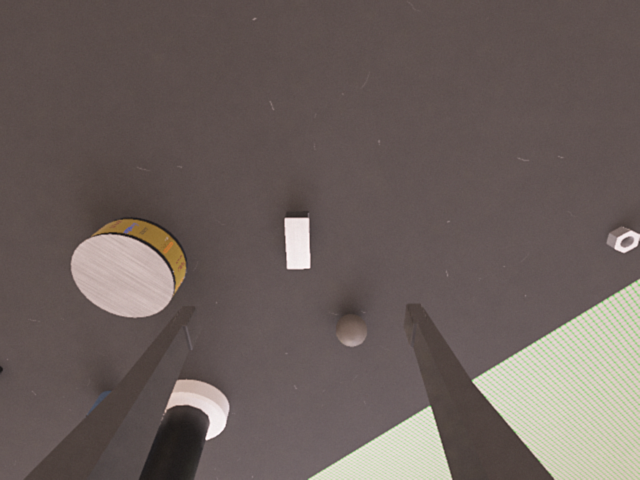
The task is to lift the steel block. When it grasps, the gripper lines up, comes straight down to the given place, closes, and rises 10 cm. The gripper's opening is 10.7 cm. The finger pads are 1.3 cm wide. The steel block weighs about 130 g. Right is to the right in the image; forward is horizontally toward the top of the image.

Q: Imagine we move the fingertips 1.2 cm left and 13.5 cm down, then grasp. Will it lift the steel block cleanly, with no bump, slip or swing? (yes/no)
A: yes

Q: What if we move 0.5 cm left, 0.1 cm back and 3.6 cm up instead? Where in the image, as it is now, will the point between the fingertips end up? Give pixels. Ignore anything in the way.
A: (286, 373)

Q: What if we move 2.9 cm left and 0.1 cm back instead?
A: (247, 318)
